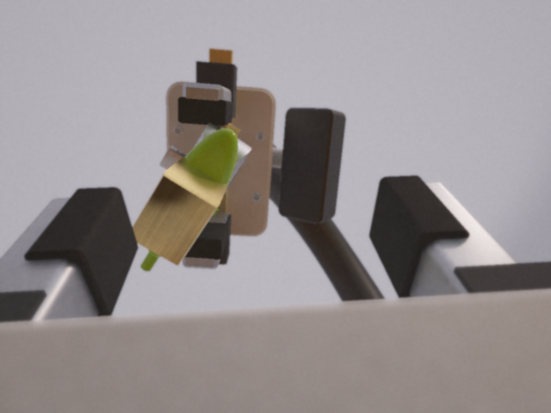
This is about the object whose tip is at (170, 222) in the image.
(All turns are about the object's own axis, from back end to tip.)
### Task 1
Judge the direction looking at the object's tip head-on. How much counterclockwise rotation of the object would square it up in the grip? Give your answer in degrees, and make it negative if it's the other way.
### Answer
30.1
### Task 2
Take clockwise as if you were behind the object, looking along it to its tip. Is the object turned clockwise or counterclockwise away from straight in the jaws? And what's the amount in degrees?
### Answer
Counterclockwise, 30.1 degrees
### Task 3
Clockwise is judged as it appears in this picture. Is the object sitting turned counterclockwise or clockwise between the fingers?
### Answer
Clockwise
